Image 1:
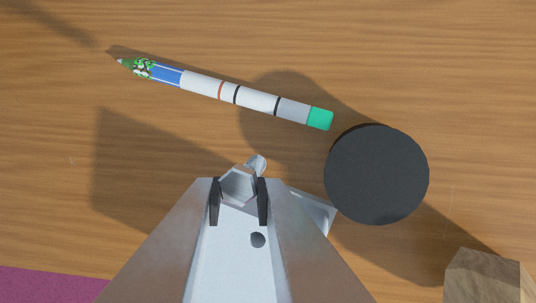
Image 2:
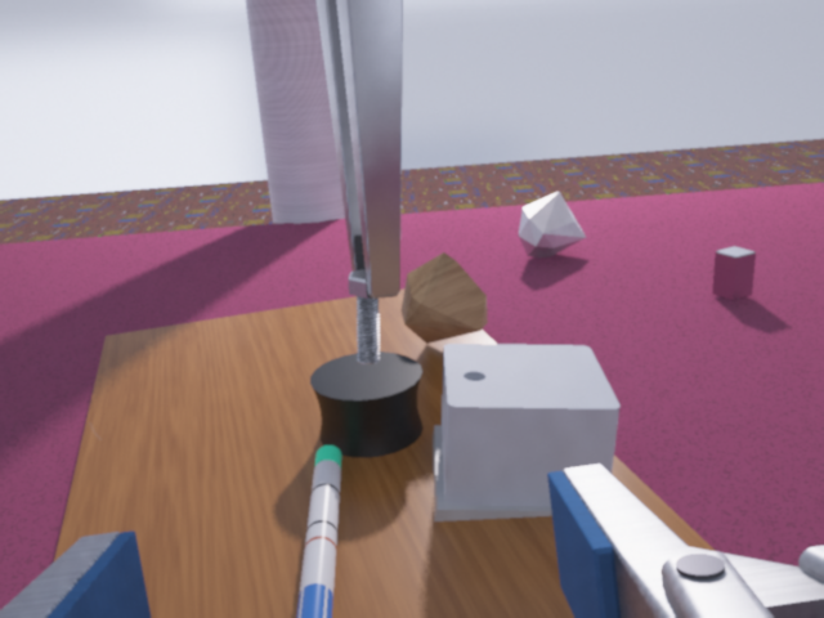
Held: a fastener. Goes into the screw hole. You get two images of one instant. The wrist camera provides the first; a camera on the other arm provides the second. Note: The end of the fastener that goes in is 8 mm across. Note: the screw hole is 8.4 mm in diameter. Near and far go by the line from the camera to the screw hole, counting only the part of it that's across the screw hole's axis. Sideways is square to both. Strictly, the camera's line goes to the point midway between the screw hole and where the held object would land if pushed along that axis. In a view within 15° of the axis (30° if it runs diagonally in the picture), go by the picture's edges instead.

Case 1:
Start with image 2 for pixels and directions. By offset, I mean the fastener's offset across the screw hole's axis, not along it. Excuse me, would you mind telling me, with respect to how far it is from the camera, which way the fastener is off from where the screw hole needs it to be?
Too near the camera
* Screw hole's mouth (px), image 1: (256, 239)
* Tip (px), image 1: (257, 163)
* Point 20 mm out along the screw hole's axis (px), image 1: (246, 261)
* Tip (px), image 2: (368, 360)
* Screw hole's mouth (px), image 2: (474, 376)
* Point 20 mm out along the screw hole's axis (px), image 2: (476, 326)
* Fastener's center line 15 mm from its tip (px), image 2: (367, 321)
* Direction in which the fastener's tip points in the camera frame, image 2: [-0.01, 0.94, 0.35]
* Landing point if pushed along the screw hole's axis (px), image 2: (368, 386)
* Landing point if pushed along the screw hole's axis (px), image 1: (262, 157)
